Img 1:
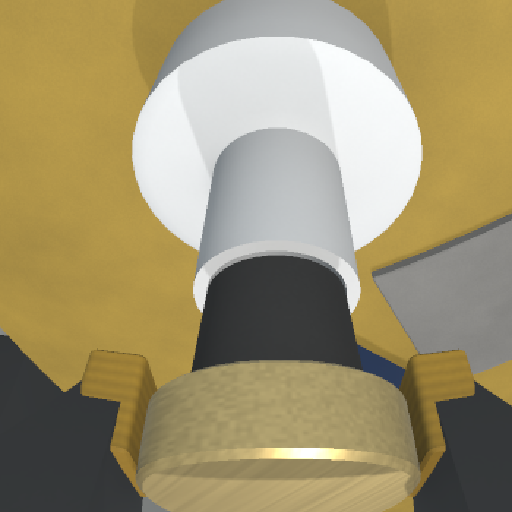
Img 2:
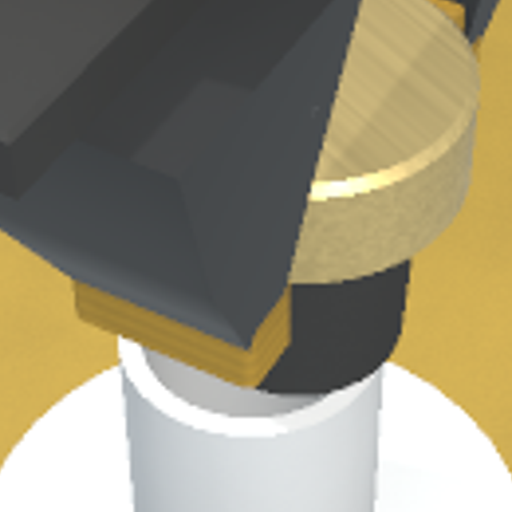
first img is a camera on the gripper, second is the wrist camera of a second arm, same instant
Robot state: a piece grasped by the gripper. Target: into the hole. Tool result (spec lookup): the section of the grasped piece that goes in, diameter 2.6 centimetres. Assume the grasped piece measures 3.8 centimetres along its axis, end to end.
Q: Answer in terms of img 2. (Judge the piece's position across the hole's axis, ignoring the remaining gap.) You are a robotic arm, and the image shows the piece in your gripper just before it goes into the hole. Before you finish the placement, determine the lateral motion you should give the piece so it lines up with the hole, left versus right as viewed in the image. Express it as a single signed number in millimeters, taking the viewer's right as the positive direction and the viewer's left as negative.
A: -5.4 mm

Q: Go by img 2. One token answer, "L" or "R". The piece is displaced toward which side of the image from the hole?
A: R

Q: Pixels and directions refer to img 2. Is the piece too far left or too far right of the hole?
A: right

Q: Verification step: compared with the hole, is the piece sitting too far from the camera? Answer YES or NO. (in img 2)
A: NO

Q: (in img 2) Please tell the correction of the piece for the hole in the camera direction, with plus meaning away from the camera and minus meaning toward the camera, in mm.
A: +2.9 mm
